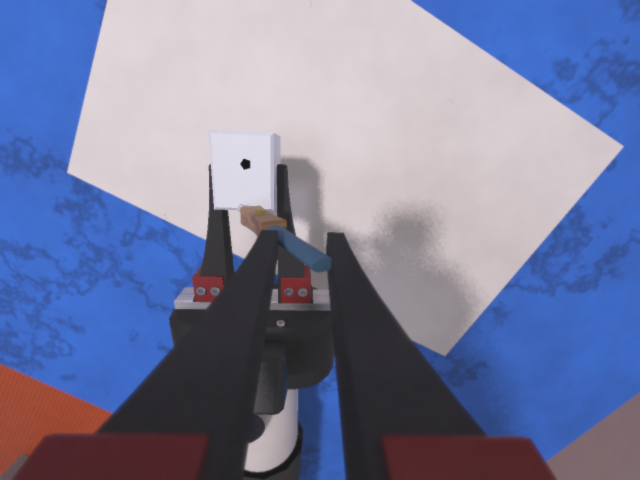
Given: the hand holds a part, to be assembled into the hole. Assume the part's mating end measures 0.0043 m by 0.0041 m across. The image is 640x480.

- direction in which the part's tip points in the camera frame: [-0.51, -0.31, 0.80]
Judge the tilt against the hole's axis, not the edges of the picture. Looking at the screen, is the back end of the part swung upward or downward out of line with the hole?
downward
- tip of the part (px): (241, 208)
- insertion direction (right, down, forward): [-0.03, -0.33, 0.94]
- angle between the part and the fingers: 30.7 degrees
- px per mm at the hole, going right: 2.2
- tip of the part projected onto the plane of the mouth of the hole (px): (243, 205)
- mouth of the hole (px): (245, 164)
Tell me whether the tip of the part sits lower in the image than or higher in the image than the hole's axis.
lower
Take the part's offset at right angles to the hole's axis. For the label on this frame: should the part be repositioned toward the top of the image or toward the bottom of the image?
Top
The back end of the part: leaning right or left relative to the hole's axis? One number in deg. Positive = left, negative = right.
-29.2
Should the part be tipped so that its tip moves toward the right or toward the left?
Its tip should move toward the right.
